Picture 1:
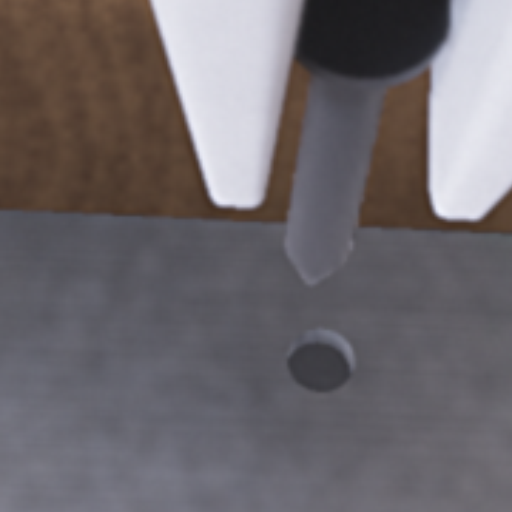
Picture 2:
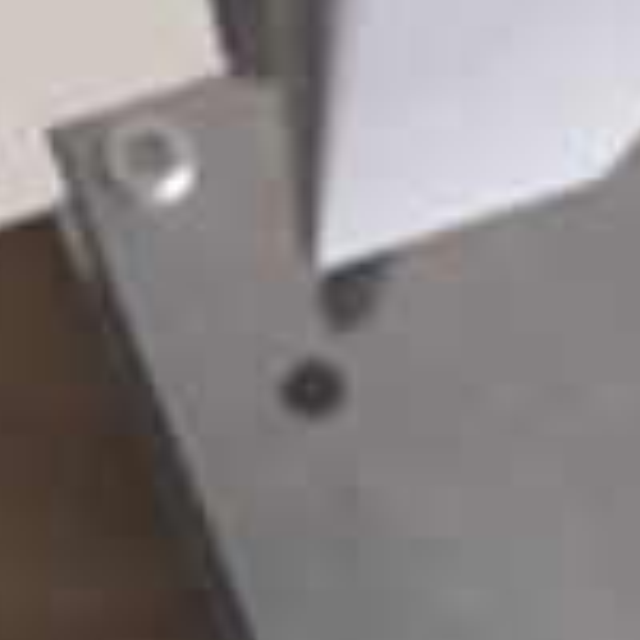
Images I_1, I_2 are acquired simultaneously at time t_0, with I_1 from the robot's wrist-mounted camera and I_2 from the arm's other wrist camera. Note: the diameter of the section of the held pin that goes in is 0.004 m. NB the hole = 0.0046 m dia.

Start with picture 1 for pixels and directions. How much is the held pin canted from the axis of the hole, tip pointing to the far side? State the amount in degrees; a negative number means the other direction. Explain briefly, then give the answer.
Tip at (310, 280)
30 mm back along its center line: (353, 55)
If it were straight, that would be at (364, 47)
The difference has a component of 9.9 px to the near side
At about 17.7 px/mm, that's 9.9 / 17.7 = 0.6 mm
Its rear end leans asin(0.6 / 30) = 1° that way, so its tip points to the far side
=> 1

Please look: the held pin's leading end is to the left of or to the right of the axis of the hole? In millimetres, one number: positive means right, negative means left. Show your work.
Tip at (310, 280), hole at (320, 360)
Gap along the axis ≈ 13.7 mm
Pushed straight in, it lands at (292, 359)
Its miss has a component of 27.3 px left
Scale that way ≈ 14.74 px/mm
Offset = 27.3 / 14.74 = 1.9 mm
=> -1.9

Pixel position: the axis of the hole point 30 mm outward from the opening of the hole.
(370, 168)

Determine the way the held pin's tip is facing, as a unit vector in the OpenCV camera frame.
[-0.04, 0.31, 0.95]

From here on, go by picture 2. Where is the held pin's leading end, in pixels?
(338, 334)

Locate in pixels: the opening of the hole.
(312, 387)

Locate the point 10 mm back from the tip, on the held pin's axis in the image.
(355, 269)

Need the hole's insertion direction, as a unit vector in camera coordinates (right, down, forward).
[-0.06, 0.33, 0.94]

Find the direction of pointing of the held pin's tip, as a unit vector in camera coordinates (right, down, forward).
[-0.08, 0.32, 0.95]

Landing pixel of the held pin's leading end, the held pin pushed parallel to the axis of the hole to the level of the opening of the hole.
(323, 411)

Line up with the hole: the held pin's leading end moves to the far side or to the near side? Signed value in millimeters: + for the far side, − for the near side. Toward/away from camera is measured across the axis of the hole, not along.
1.6

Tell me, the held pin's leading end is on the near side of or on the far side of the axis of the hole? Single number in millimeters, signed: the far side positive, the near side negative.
-1.6

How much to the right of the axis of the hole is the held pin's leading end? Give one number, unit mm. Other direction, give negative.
1.0
